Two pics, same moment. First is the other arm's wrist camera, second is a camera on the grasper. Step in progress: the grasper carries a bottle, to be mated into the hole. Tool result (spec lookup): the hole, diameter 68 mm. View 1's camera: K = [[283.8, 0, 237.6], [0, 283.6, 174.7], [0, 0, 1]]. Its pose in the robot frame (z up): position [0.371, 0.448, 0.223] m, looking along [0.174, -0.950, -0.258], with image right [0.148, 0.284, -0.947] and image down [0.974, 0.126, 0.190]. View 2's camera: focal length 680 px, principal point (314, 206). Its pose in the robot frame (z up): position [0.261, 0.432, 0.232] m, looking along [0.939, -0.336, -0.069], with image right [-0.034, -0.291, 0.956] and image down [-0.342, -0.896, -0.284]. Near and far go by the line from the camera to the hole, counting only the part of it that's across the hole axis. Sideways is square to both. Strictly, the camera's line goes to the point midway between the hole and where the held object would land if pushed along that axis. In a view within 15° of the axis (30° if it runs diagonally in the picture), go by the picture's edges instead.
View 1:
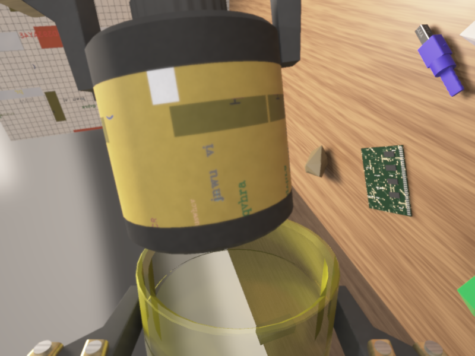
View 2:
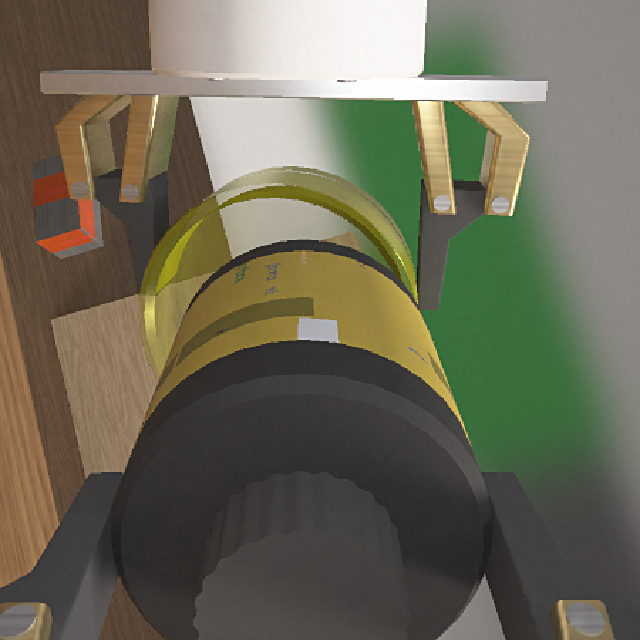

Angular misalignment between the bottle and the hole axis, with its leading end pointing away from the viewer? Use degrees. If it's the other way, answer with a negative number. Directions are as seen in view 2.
-2
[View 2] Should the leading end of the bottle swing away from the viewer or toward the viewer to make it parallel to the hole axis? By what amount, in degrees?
Away, 2°
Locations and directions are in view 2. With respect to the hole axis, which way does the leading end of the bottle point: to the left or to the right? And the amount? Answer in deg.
Left, 9°
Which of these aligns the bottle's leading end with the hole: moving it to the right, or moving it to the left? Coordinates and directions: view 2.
Left
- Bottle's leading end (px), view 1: (212, 216)
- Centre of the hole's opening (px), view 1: (238, 253)
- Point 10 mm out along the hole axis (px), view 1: (238, 230)
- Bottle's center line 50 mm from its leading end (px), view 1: (190, 78)
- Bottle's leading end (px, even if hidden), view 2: (303, 354)
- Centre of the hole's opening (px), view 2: (275, 324)
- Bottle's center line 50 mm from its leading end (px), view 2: (302, 499)
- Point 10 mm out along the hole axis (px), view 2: (268, 339)
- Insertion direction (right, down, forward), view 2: [0.11, -0.20, 0.97]
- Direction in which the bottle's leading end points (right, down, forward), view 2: [-0.01, -0.29, 0.96]
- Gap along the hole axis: 0.0156 m
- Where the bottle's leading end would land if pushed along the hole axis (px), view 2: (311, 329)
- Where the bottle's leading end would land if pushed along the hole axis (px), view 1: (213, 251)
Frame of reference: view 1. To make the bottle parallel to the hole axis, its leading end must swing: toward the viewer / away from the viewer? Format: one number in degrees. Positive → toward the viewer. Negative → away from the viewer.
-6
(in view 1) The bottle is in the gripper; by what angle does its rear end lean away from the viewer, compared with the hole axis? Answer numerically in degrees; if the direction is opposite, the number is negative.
6
